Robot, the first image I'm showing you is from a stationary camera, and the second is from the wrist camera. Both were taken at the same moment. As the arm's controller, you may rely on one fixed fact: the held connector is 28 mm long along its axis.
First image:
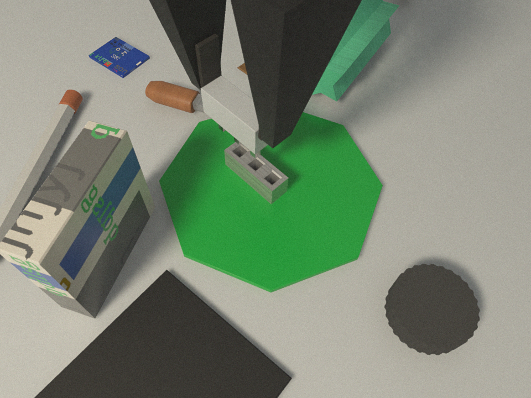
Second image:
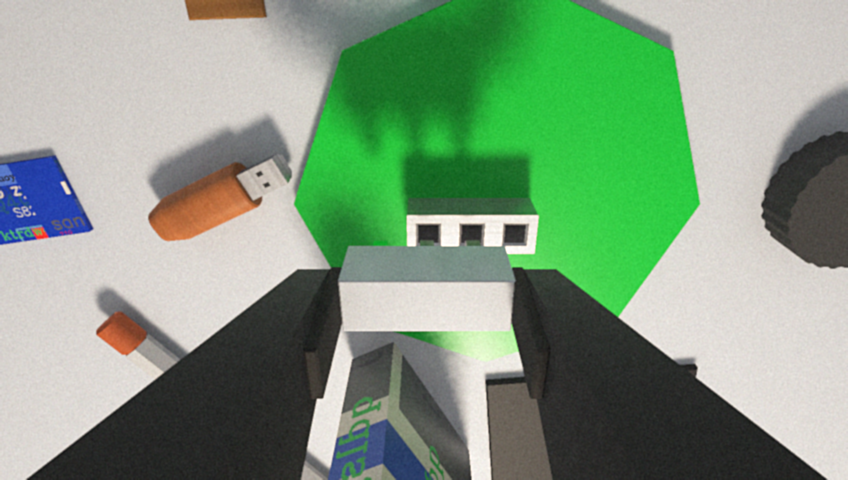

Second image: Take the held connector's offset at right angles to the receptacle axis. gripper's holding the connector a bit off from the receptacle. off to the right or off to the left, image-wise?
to the left
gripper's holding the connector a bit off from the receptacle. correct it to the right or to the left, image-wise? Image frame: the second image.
to the right
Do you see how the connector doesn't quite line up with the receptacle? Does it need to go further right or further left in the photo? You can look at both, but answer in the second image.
It needs to go further right.
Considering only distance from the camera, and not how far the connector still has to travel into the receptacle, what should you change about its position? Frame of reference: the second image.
Move it farther from the camera
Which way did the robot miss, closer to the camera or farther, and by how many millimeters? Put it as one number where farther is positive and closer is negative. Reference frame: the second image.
-1.4 mm
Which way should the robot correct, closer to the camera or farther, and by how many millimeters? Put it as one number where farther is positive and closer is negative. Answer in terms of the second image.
+1.4 mm
